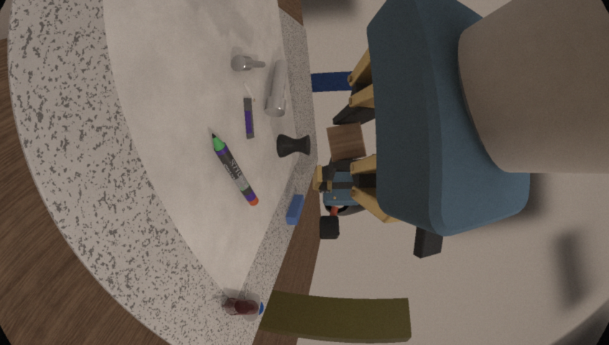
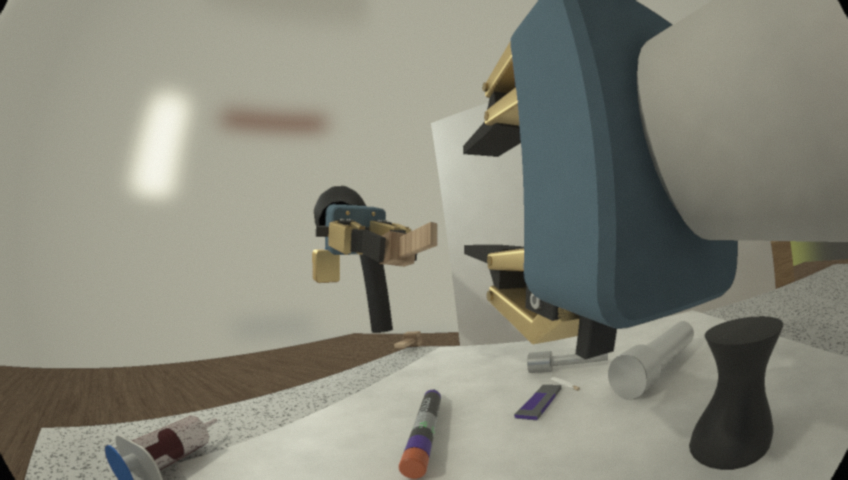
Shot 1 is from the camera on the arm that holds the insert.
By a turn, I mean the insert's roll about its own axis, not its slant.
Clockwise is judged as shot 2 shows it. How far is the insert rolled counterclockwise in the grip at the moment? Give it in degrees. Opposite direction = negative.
-10
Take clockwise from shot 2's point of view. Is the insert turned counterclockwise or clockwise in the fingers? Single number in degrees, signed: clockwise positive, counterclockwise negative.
+10
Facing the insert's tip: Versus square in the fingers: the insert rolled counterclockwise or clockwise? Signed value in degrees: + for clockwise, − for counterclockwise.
+10
